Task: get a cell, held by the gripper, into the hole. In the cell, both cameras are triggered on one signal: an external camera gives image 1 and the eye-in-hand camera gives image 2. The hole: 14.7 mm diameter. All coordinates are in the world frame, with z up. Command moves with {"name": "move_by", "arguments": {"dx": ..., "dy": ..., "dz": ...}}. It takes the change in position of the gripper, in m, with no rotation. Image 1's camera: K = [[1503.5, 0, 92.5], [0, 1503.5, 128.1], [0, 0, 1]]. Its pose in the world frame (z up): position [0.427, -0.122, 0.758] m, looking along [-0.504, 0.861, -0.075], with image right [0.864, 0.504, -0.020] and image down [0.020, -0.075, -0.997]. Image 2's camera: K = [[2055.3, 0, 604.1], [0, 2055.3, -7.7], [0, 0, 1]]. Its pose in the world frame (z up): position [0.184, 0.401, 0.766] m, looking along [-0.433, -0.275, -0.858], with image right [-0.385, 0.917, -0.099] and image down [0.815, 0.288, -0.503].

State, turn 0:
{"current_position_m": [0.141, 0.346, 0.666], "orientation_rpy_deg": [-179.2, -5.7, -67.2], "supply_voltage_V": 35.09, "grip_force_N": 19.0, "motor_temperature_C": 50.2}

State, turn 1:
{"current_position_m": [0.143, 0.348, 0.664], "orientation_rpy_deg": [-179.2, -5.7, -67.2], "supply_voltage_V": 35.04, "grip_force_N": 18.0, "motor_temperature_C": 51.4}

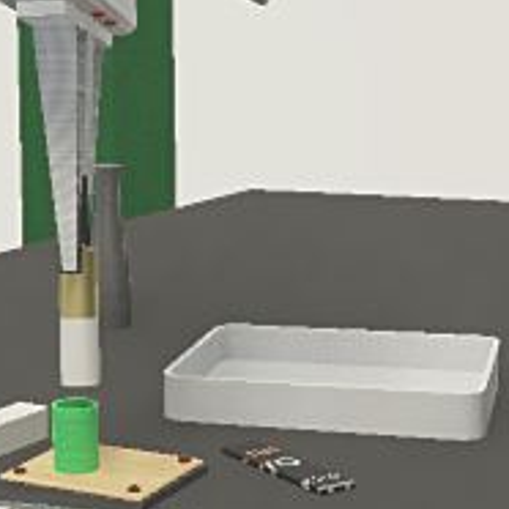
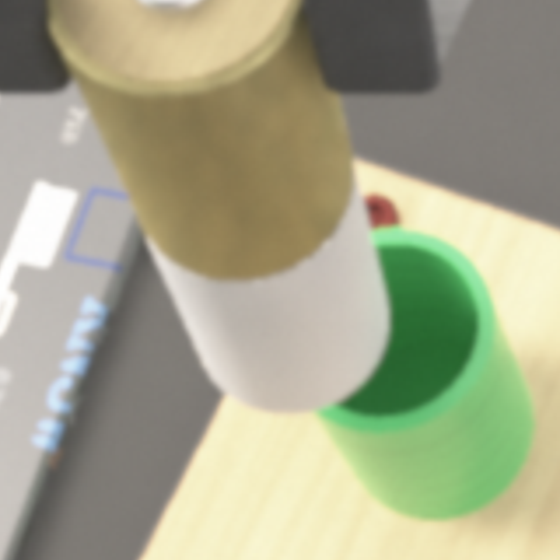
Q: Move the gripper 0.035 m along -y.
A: {"name": "move_by", "arguments": {"dx": 0.000, "dy": -0.035, "dz": 0.000}}
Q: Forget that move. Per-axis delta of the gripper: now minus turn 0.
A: [0.002, 0.002, -0.002]
